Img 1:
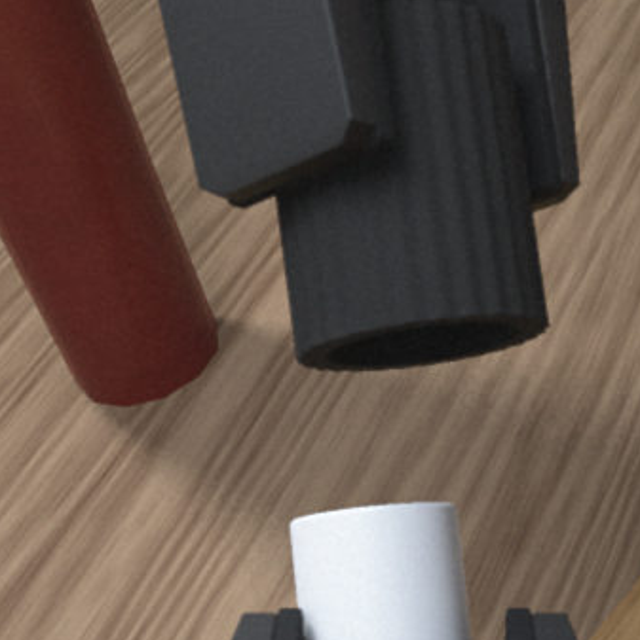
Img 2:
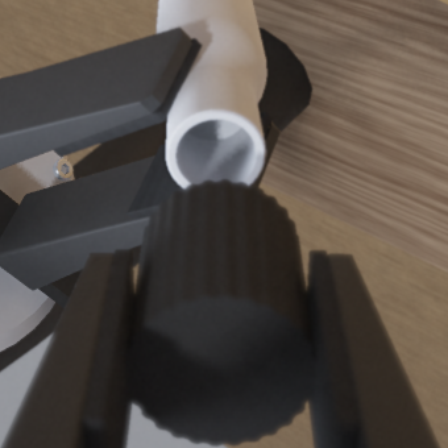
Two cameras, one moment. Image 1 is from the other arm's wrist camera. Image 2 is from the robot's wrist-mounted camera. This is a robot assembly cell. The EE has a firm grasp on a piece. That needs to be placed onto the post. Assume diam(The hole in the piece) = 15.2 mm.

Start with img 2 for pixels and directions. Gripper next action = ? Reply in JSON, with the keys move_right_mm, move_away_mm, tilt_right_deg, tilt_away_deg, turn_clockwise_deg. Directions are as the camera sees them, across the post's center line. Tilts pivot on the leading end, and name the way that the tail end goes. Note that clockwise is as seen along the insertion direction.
{"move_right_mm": 0.2, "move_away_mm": -6.8, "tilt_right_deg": 2, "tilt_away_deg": 0, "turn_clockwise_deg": 0}
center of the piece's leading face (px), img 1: (422, 345)
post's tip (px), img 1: (373, 513)
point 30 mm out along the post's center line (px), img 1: (335, 156)
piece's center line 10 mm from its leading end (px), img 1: (405, 221)
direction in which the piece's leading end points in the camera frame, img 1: [0.13, 0.99, -0.08]
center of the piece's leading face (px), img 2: (220, 248)
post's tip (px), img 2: (216, 155)
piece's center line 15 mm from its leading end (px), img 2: (220, 322)
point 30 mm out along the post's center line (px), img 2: (225, 286)
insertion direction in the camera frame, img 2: [-0.01, -0.46, 0.89]
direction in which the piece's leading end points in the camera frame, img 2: [0.02, -0.46, 0.89]
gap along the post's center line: 12.4 mm
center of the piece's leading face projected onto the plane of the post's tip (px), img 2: (217, 199)
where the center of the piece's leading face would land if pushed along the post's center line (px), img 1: (440, 501)

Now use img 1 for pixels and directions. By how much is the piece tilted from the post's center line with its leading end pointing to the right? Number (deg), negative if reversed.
+1
